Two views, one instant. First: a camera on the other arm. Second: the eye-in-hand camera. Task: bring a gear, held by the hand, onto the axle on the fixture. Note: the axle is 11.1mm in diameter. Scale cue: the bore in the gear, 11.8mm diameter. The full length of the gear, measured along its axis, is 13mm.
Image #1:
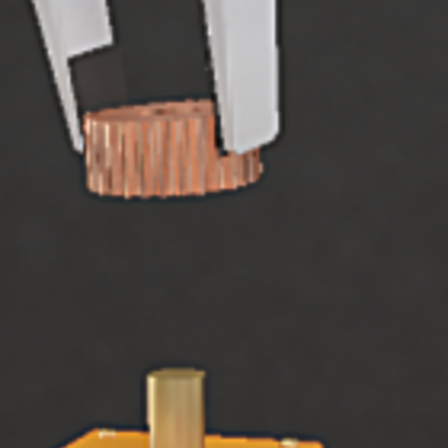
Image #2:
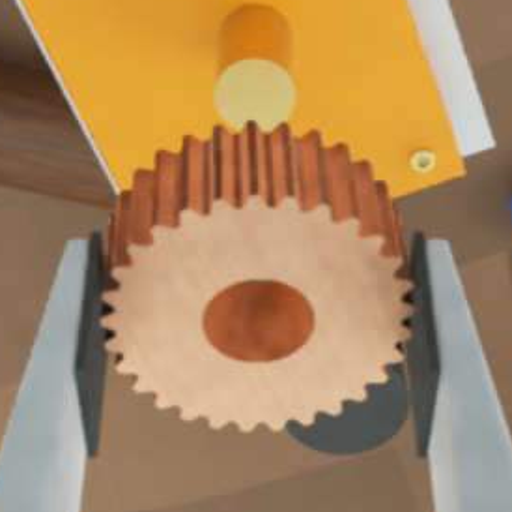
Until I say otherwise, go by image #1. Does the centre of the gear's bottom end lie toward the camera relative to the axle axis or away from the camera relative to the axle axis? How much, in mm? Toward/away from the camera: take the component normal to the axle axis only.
0.1 mm away
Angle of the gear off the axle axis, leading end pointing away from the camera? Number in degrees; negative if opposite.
+6
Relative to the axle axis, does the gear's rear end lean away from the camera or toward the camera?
Toward
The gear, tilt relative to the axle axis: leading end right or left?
Right
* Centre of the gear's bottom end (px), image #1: (174, 181)
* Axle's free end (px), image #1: (176, 374)
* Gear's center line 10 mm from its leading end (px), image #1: (171, 128)
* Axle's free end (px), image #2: (254, 96)
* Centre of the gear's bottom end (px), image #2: (254, 243)
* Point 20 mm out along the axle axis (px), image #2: (254, 168)
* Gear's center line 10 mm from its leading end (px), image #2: (257, 302)
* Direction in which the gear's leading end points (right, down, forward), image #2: [-0.03, -0.62, 0.79]
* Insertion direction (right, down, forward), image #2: [0.00, -0.53, 0.85]
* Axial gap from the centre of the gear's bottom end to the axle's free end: 37.4 mm
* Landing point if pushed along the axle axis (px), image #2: (255, 95)
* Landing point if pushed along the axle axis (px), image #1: (177, 374)
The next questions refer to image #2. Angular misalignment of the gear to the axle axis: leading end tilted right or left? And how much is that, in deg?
2° left
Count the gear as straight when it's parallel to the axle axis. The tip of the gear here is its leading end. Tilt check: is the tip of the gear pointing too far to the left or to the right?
left
